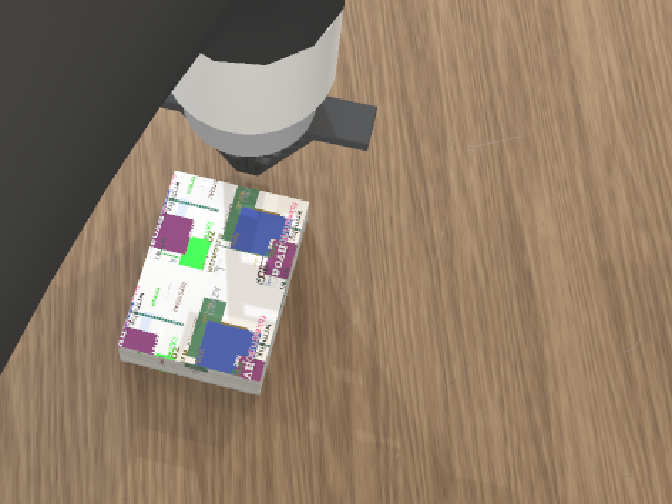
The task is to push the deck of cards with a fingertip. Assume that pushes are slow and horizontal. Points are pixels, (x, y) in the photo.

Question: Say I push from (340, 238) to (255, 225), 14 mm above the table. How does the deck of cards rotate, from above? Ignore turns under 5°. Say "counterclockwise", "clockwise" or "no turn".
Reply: counterclockwise

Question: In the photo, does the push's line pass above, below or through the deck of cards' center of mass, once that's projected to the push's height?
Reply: Above it

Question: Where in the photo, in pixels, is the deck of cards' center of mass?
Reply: (216, 280)
